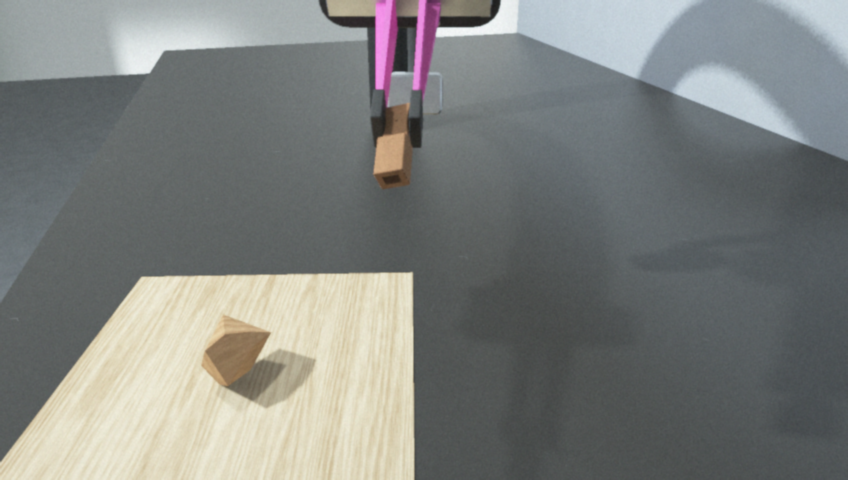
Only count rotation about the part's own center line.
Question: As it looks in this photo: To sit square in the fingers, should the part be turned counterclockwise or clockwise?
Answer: clockwise
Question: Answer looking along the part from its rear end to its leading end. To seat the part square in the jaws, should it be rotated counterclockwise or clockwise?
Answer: counterclockwise
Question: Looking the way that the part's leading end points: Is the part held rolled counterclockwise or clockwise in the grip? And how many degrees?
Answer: clockwise, 16 degrees
